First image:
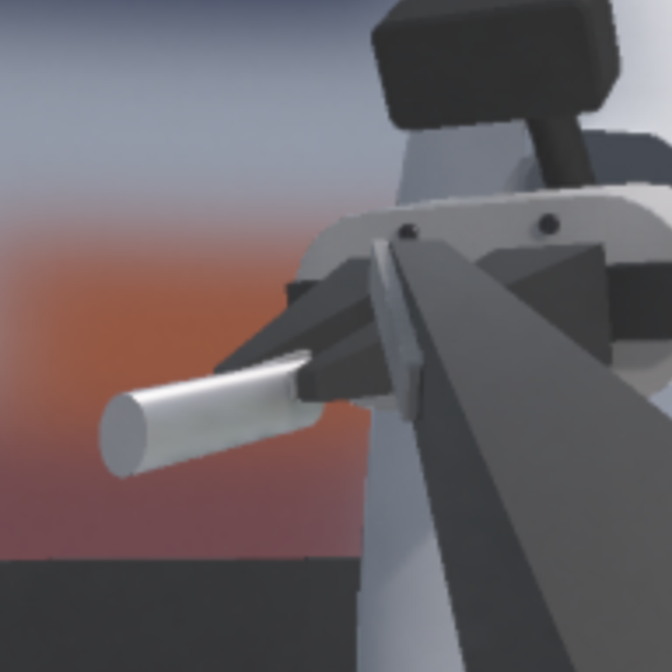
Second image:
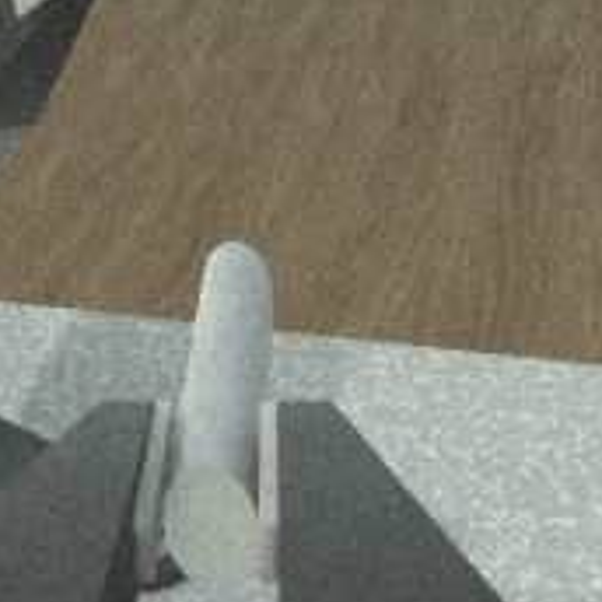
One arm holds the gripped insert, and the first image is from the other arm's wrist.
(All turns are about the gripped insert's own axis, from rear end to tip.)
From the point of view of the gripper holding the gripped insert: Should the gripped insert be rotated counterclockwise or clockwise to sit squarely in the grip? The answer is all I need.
Clockwise

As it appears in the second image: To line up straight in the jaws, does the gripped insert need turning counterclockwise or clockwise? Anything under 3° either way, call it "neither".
Clockwise

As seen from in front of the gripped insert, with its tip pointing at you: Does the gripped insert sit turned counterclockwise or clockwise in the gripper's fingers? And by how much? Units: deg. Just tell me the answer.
Clockwise, 9.4°

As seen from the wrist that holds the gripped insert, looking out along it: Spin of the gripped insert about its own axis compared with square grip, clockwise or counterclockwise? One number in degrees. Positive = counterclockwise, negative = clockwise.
+9.4
